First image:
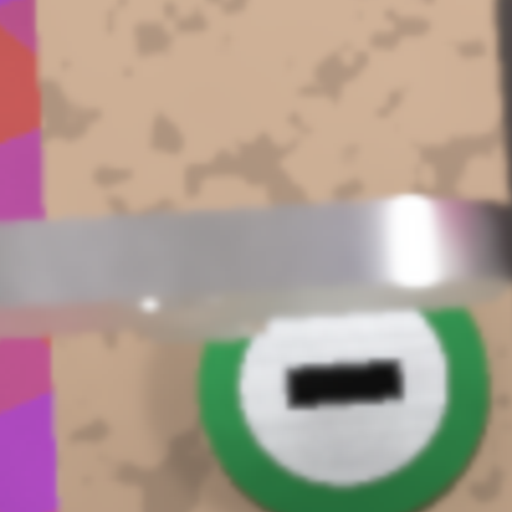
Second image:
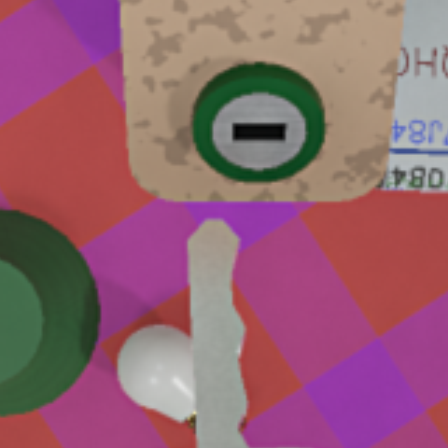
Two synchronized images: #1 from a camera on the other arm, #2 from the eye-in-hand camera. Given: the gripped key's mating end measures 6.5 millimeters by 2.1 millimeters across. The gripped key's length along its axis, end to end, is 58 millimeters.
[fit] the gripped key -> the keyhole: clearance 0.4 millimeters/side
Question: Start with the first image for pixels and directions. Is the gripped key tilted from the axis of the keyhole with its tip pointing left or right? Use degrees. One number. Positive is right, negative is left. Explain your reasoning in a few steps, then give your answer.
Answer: Tip at [216, 321]
50 mm back along its center line: [170, 267]
If it were straight, that would be at [91, 41]
The difference has a component of 90.5 px right
At about 26.13 px/mm, that's 90.5 / 26.13 = 3.5 mm
Its back end leans asin(3.5 / 50) = 4° that way, so its tip points left
So: -4

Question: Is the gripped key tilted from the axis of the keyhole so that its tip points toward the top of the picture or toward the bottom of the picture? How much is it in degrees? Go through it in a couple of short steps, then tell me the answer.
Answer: Tip at [216, 321]
50 mm back along its center line: [170, 267]
If it were straight, that would be at [91, 41]
The difference has a component of 217.0 px toward the bottom of the picture
At about 24.57 px/mm, that's 217.0 / 24.57 = 8.8 mm
Its back end leans asin(8.8 / 50) = 10° that way, so its tip points toward the top of the picture
So: 10 deg up
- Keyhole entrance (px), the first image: [344, 383]
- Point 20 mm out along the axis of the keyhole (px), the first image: [323, 311]
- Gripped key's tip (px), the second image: [214, 225]
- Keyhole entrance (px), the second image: [259, 132]
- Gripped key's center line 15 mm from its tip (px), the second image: [220, 329]
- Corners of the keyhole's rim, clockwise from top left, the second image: [232, 123], [286, 123], [285, 140], [231, 140]
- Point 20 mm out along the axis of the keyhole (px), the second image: [263, 231]
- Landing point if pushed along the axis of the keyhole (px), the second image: [214, 131]
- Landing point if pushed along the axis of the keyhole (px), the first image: [247, 389]
